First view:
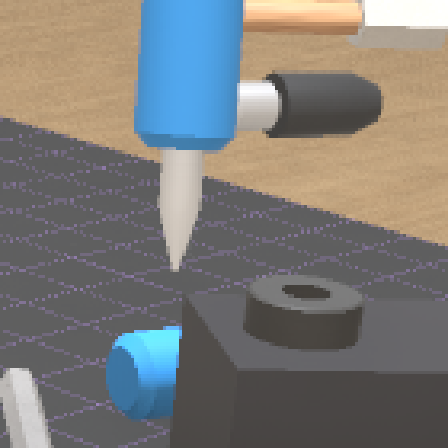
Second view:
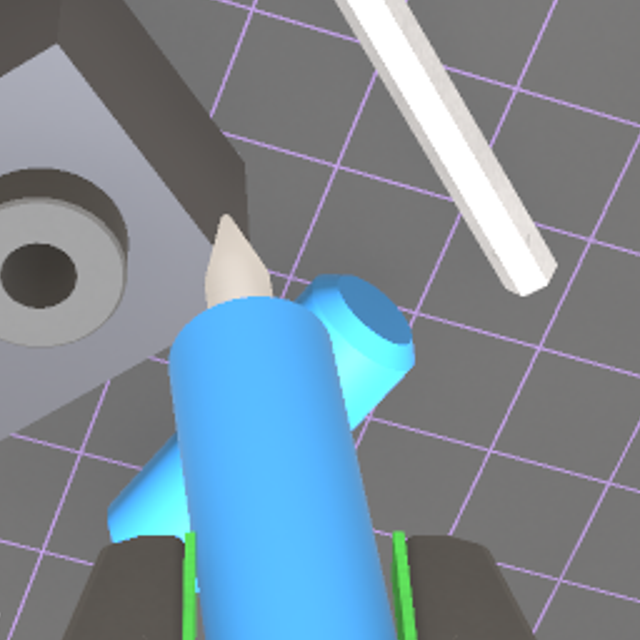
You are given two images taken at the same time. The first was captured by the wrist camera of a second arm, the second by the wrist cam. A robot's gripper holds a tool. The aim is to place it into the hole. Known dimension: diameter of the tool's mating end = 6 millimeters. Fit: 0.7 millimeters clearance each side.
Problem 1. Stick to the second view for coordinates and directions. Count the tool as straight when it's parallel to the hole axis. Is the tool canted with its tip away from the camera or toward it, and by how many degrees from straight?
Tip toward the camera, 9.4°
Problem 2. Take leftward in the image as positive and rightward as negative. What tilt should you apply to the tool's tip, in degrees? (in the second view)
-5.6°
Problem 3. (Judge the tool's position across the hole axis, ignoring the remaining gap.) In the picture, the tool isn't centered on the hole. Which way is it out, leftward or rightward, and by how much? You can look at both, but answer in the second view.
Rightward, 18 mm
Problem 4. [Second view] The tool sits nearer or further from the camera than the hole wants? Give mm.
Nearer, 8 mm.
